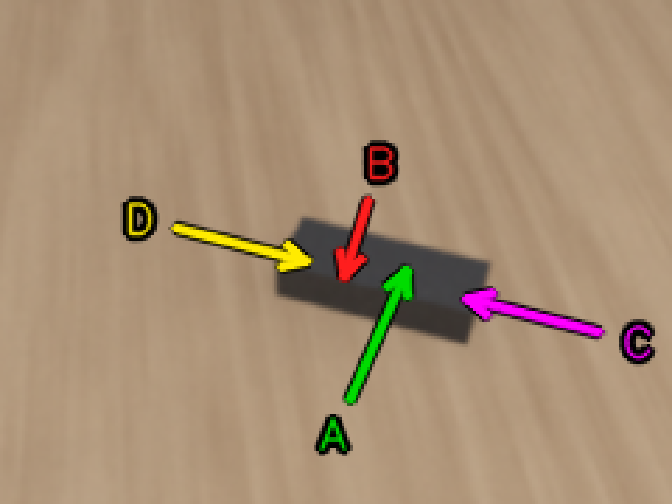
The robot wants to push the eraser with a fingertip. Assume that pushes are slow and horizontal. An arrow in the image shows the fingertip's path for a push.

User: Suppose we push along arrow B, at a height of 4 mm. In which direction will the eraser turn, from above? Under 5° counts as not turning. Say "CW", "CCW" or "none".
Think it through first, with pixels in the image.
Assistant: The push goes from (368, 200) to (344, 276).
In the image, it goes mostly down.
The center of mass is at (382, 278). Projected to the push's height, it's at (381, 283).
The push's line passes left of the center of mass.
Pushing down, left of the center of mass, turns it counterclockwise.
Answer: CCW
